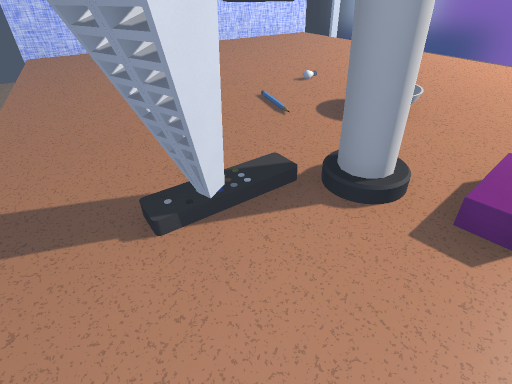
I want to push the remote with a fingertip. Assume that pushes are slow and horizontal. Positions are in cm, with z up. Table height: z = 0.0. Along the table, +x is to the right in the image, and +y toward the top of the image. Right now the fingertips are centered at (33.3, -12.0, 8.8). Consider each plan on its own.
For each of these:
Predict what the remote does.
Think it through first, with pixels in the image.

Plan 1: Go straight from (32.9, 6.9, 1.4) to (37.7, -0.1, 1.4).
Center of mass: (225, 188)
Path: (233, 154) to (276, 184)
Looking along the push, its line passes 4.2 cm left of the center of mass.
Pushing on the left turns it clockwise.
Answer: It slides, and turns clockwise by about 35° (seen from above).

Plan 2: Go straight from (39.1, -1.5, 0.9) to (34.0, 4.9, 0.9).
Center of mass: (225, 188)
Path: (291, 196) to (241, 165)
Looking along the push, its line passes 4.1 cm right of the center of mass.
Pushing on the right turns it counterclockwise.
Answer: It slides, and turns counterclockwise by about 35° (seen from above).

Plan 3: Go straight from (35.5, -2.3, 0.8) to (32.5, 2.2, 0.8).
Center of mass: (225, 188)
Path: (255, 201) to (226, 178)
Looking along the push, its line passes 1.2 cm right of the center of mass.
Pushing on the right turns it counterclockwise.
Answer: It slides, and turns counterclockwise by about 25° (seen from above).

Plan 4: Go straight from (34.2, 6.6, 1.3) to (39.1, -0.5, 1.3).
Center of mass: (225, 188)
Path: (243, 155) to (290, 186)
Looking along the push, its line passes 5.1 cm left of the center of mass.
Pushing on the left turns it clockwise.
Answer: It slides, and turns clockwise by about 40° (seen from above).

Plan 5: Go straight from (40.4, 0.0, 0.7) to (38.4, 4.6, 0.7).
Center of mass: (225, 188)
Path: (303, 189) to (280, 167)
Looking along the push, its line passes 7.2 cm right of the center of mass.
Pushing on the right turns it counterclockwise.
Answer: It slides, and turns counterclockwise by about 15° (seen from above).

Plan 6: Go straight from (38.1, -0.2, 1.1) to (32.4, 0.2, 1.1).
Center of mass: (225, 188)
Path: (280, 186) to (224, 186)
The line of the push goes through the center of mass.
The fingertip meets that side 52° from head-on, so it slides along it, and the force ends up right of the center of mass.
That turns it counterclockwise.
Answer: It slides, and turns counterclockwise by about 15° (seen from above).
